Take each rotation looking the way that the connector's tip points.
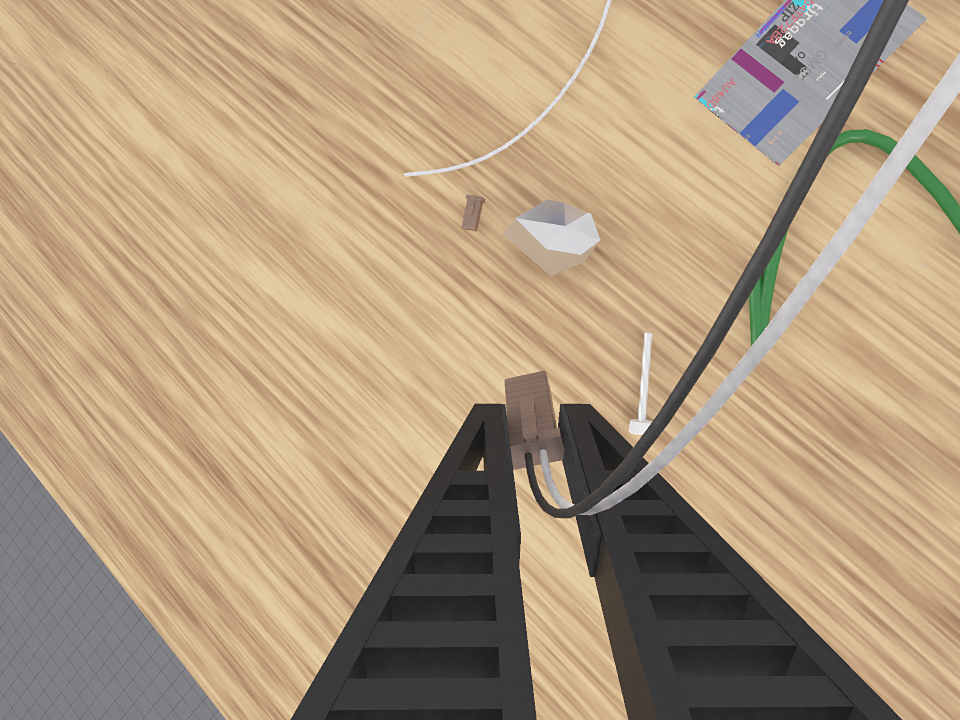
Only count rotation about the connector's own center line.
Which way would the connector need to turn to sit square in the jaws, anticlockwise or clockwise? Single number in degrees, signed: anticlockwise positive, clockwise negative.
-17
